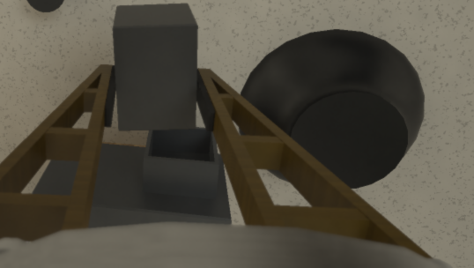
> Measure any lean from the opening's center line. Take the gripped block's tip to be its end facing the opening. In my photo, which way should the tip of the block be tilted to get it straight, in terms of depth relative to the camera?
Toward the camera
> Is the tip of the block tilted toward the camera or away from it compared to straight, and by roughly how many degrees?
Away from the camera, 3°
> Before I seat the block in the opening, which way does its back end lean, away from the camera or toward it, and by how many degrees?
Toward the camera, by 3 degrees.
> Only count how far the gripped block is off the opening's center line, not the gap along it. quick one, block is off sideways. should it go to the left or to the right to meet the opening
to the right
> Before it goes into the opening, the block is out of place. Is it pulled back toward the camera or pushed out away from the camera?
Pulled back
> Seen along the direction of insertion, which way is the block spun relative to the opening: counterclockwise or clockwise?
It's spun counterclockwise.
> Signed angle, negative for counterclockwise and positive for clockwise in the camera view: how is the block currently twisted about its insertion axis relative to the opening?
-7°
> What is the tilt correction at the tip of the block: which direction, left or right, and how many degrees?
Left, 3°
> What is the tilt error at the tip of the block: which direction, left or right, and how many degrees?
Right, 3°
